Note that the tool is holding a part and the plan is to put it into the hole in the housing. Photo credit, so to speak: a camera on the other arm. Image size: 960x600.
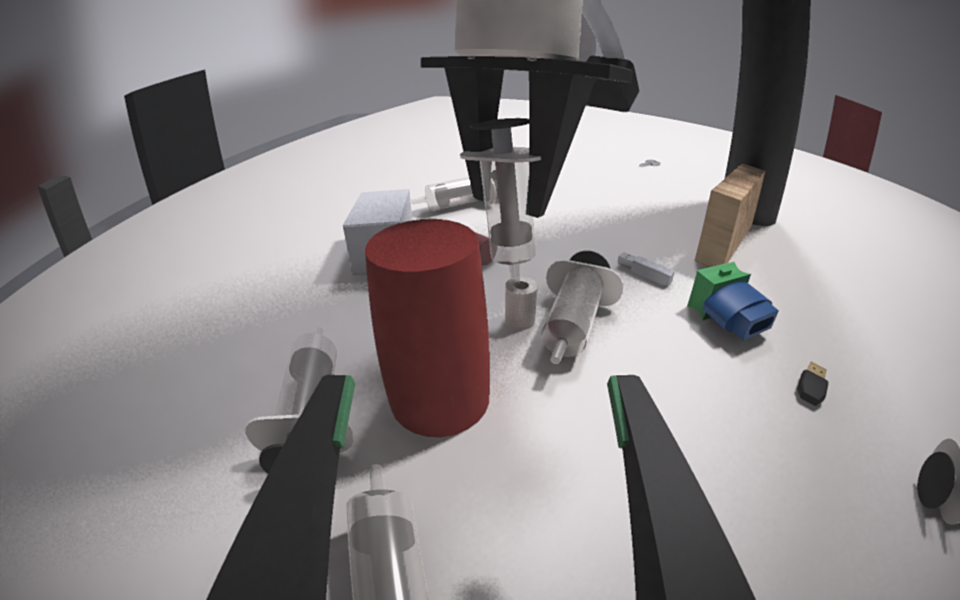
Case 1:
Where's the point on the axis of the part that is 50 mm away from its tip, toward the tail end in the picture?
(507, 195)
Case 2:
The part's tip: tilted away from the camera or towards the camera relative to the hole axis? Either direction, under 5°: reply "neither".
neither
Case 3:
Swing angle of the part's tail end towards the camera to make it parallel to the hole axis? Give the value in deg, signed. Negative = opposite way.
4
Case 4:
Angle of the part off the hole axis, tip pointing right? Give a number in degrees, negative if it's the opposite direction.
6
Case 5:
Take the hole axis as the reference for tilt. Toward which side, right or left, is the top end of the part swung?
left
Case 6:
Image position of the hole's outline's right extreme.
(529, 285)
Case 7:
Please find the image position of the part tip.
(515, 282)
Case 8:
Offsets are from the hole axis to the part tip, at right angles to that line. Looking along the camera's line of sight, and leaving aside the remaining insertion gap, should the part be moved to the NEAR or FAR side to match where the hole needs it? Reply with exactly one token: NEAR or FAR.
NEAR
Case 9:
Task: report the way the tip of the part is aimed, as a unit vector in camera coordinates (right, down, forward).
[0.11, 0.85, 0.51]
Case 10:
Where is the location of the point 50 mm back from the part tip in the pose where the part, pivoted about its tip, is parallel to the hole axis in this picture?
(517, 197)
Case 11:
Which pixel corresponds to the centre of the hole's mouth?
(521, 285)
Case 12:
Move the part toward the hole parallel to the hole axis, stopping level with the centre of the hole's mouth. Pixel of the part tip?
(515, 283)
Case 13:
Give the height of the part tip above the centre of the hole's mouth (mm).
0 mm
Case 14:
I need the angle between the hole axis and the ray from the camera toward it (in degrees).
57°
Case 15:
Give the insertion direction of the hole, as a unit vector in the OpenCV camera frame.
[0.02, 0.82, 0.57]
